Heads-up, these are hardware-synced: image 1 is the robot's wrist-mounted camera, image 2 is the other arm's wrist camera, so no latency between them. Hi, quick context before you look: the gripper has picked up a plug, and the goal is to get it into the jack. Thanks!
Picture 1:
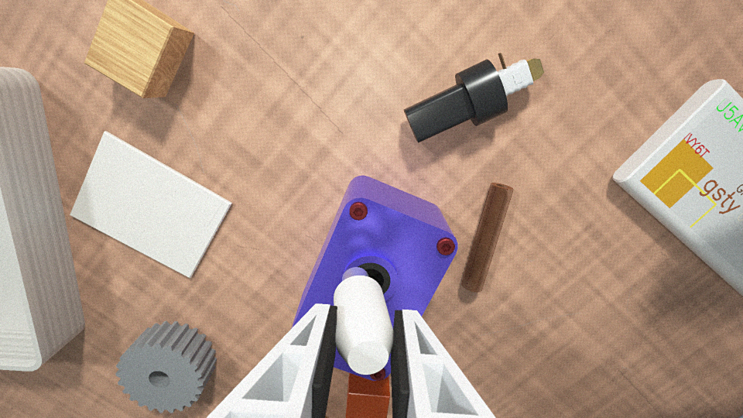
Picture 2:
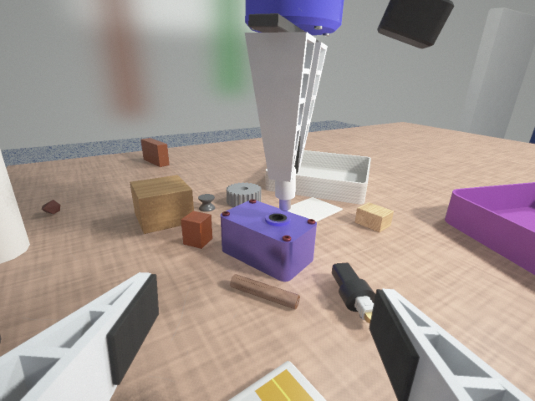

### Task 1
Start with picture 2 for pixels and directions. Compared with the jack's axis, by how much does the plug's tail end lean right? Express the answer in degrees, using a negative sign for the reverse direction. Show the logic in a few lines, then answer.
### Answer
Tip at [285, 209]
20 mm back along its center line: [285, 188]
If it were straight, that would be at [286, 187]
The difference has a component of 0.9 px left
At about 1.2 px/mm, that's 0.9 / 1.2 = 0.8 mm
Its tail end leans asin(0.8 / 20) = 2° that way, so its tip points right
So: -2
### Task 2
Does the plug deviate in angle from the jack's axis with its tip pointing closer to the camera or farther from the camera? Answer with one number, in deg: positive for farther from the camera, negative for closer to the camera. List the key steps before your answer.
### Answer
If it were straight, the plug would be seen about 65° from end-on
It's seen about 59° from end-on
Its tail end leans 65 - 59 = 6° closer to the camera, so its tip points farther from the camera
So: 6
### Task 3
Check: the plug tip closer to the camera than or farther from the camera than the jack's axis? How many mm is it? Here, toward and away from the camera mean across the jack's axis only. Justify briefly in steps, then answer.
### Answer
Picture 2: tip at [285, 209], jack at [277, 217]
Picture 1: tip at [355, 277], jack at [370, 280]
Let g be the gap along the axis, d the offset away from picture 2's camera, and s the offset to the right in picture 2
s ≈ 5.9 mm
In picture 2 it looks 7.4 mm out along the axis: 0.89 g + 0.45 d - 0.01 s = 7.4
In picture 1 it looks -5.7 mm across the axis (right is positive): -0.98 d - 0.2 s = -5.7
Solving: g = 6.0 mm, d = 4.6 mm
So: 4.6 mm farther
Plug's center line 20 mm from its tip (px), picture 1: [360, 307]
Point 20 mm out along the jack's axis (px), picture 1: [370, 309]
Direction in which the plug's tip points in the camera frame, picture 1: [-0.11, -0.32, 0.94]
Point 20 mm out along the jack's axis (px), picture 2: [278, 195]
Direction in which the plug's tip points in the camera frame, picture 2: [0.02, 0.87, 0.50]
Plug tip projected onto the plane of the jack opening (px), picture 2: [284, 215]
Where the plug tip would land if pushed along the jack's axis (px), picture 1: [355, 269]
